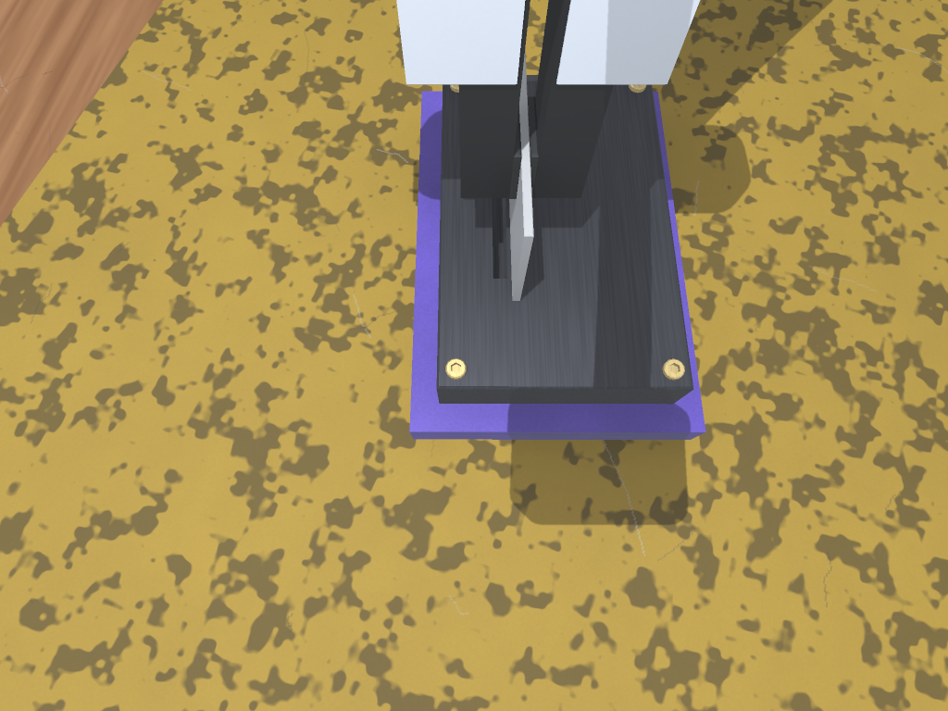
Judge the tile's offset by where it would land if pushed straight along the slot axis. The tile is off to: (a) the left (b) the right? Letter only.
b
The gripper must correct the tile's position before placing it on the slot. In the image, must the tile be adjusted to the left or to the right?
To the left
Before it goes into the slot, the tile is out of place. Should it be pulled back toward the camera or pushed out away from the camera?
Pushed out
